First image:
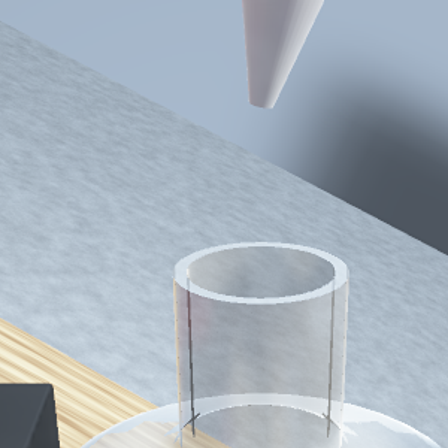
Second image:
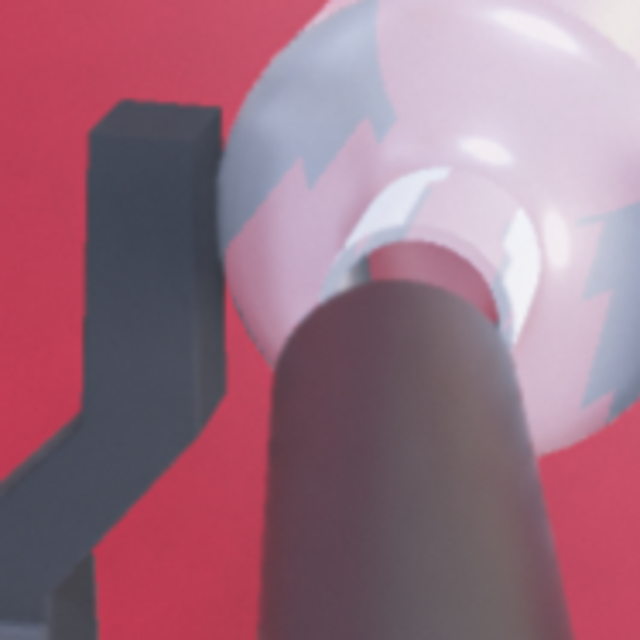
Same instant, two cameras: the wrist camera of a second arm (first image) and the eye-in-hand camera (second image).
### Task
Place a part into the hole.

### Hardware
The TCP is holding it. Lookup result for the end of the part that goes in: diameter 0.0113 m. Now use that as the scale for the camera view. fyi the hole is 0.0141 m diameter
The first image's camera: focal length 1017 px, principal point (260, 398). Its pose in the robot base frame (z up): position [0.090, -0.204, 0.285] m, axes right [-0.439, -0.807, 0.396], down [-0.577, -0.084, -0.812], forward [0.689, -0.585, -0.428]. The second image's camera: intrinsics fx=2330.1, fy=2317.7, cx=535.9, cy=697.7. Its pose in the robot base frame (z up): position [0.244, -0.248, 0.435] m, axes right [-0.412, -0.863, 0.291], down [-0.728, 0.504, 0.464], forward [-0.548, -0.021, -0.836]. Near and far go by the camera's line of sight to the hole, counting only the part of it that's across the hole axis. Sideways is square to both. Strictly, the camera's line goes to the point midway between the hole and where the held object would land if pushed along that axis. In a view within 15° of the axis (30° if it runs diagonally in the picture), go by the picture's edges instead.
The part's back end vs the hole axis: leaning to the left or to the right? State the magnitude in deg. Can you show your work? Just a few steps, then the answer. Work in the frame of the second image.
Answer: Tip at (389, 316)
50 mm back along its center line: (410, 590)
If it were straight, that would be at (248, 581)
The difference has a component of 148.4 px to the right
At about 17.1 px/mm, that's 148.4 / 17.1 = 8.7 mm
Its back end leans asin(8.7 / 50) = 10° that way, so its tip points to the left
Answer: Right, 10°

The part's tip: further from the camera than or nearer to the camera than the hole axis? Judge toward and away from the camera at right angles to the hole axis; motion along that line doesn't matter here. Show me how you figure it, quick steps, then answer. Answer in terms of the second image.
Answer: The second image: tip at (389, 316), hole at (416, 321)
The first image: tip at (261, 105), hole at (260, 270)
Let g be the gap along the axis, d the offset away from the second image's camera, and s the offset to the right in the second image
s ≈ -2.1 mm
In the second image it looks 0.6 mm out along the axis: 0.35 g + 0.94 d + 0.01 s = 0.6
In the first image it looks 15.3 mm out along the axis: 0.94 g - 0.31 d - 0.14 s = 15.3
Solving: g = 14.4 mm, d = -4.7 mm
Answer: Nearer
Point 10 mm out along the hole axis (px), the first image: (260, 166)
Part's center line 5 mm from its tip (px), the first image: (271, 49)
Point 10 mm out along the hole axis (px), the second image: (397, 360)
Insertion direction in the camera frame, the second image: [0.11, -0.46, 0.88]
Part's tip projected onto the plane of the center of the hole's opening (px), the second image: (418, 262)
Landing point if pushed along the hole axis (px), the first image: (261, 252)
